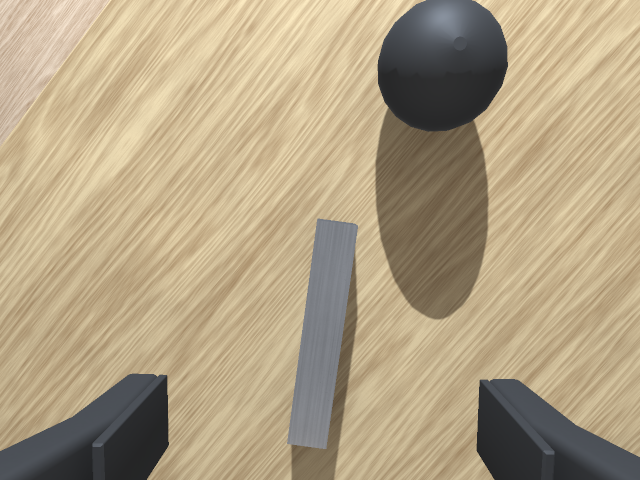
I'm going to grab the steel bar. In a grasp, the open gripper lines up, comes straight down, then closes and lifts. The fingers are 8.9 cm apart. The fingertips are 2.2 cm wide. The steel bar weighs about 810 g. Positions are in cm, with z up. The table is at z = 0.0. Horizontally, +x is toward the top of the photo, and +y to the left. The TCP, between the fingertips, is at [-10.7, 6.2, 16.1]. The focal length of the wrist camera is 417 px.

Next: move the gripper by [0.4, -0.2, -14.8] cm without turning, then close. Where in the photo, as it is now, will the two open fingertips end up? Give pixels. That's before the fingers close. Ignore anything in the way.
[257, 291] and [396, 293]

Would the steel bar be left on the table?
No

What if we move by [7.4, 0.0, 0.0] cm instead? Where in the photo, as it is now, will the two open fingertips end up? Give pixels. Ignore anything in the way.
[160, 150] and [486, 153]

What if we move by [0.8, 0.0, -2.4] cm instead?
[194, 353] and [452, 357]

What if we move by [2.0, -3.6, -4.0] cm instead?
[300, 308] and [535, 311]

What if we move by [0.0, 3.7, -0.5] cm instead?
[54, 401] and [349, 405]

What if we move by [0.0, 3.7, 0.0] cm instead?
[41, 409] and [348, 414]

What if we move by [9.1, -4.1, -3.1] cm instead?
[311, 112] and [571, 114]
